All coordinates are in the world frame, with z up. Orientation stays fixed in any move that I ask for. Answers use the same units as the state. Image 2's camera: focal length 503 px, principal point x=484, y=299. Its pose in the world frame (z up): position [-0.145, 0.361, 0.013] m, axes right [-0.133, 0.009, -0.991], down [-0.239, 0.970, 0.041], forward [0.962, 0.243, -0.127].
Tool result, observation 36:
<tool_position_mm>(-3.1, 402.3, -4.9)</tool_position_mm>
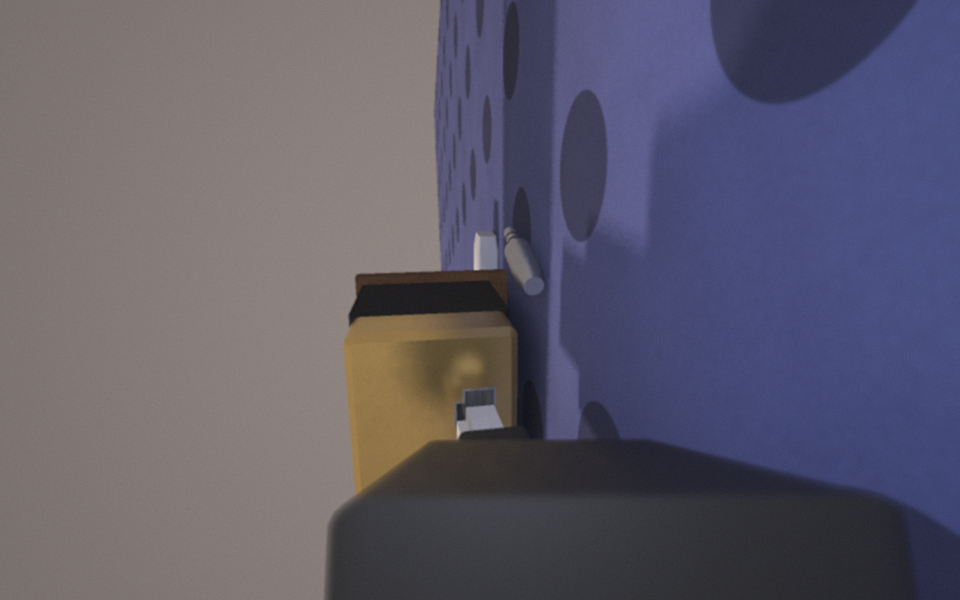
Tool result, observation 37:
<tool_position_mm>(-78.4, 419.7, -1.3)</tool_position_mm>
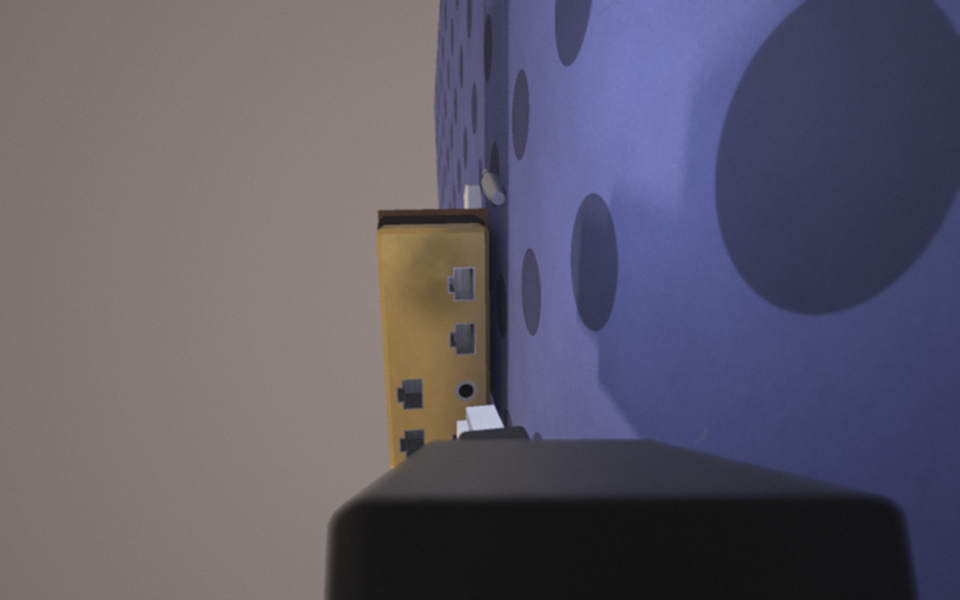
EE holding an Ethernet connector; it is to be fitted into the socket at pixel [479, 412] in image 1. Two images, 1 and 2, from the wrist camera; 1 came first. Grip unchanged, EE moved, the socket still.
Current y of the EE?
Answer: 419.7 mm

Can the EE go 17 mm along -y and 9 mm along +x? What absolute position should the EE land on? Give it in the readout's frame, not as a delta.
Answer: (-69.4, 402.7, -1.3)

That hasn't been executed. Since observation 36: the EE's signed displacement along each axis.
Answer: (-75.3, 17.4, 3.6)
